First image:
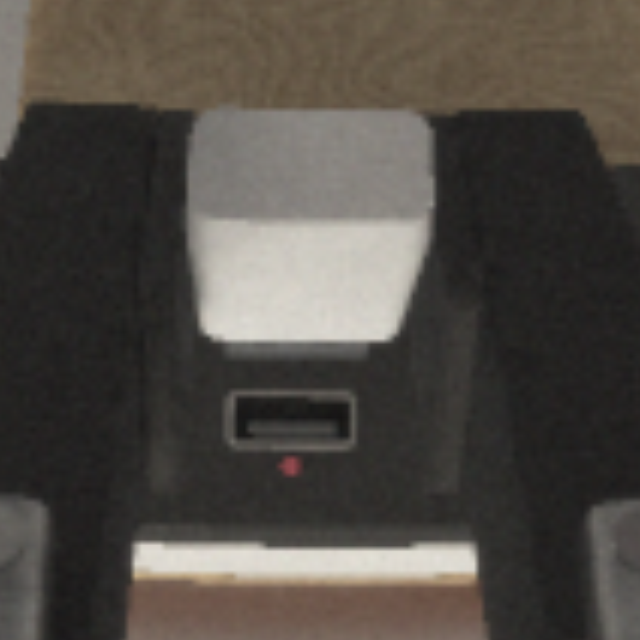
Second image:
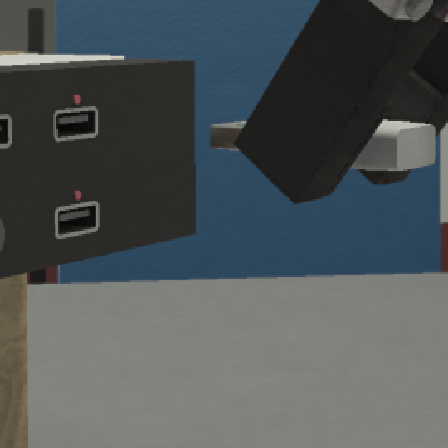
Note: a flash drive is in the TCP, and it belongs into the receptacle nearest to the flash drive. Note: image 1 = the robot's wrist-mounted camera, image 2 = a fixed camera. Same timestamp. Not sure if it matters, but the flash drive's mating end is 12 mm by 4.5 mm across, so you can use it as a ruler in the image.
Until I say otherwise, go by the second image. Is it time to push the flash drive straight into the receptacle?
Yes. It's lined up and straight, so guide it straight in.
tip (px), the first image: (296, 332)
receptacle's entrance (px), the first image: (291, 419)
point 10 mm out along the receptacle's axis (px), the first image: (292, 402)
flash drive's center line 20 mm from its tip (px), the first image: (302, 266)
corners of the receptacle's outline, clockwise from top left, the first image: (234, 396), (349, 397), (349, 442), (233, 441)
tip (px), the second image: (226, 134)
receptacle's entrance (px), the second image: (76, 123)
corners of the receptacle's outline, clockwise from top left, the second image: (56, 113), (95, 109), (95, 133), (56, 137)
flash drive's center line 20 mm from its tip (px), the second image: (313, 140)
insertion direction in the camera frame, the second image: [-0.76, -0.01, 0.65]
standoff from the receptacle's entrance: 40 mm
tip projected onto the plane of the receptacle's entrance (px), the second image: (76, 124)
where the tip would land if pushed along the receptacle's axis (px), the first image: (290, 418)
